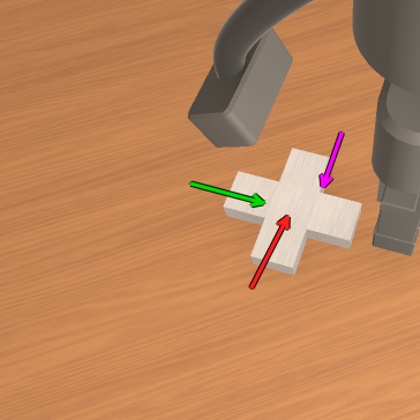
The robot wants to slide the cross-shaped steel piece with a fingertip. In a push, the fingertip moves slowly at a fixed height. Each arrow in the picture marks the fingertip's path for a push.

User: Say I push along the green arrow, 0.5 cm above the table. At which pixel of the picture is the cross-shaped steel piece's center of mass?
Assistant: [293, 209]

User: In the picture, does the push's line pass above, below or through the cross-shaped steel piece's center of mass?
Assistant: Through it

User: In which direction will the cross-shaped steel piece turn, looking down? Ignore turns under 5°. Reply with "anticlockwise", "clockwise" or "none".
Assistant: none
